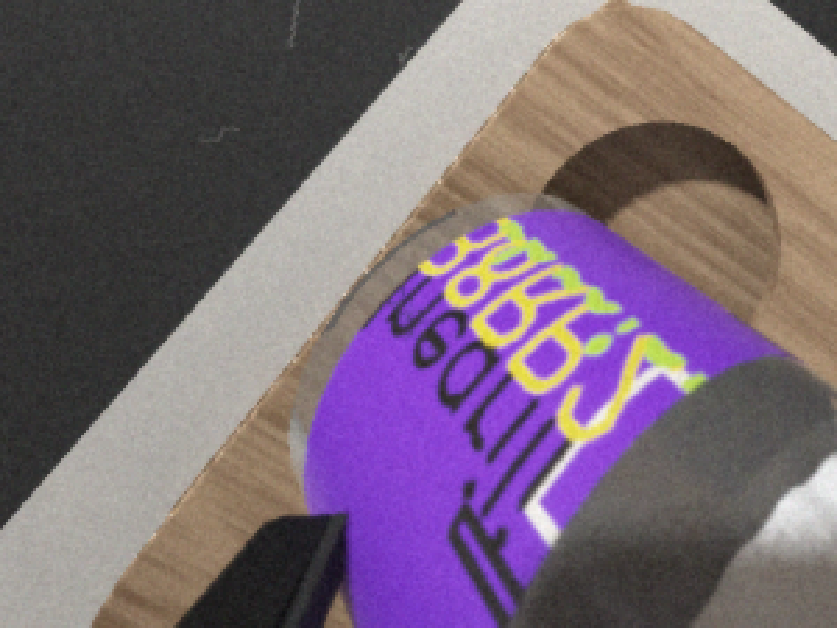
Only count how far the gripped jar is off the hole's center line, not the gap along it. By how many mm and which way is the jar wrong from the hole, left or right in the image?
27.6 mm left
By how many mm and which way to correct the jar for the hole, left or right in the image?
27.6 mm right
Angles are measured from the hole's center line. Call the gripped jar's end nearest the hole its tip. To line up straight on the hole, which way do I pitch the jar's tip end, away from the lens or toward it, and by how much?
Away from the lens, 19°
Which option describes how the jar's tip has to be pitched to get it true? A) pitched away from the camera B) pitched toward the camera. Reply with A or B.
A
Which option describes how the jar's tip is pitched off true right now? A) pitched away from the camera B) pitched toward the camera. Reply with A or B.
B
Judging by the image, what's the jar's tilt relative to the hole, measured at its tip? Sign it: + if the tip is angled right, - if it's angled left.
-25°
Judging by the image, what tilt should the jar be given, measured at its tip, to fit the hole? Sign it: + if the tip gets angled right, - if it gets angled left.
25°
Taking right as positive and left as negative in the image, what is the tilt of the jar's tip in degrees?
-25°
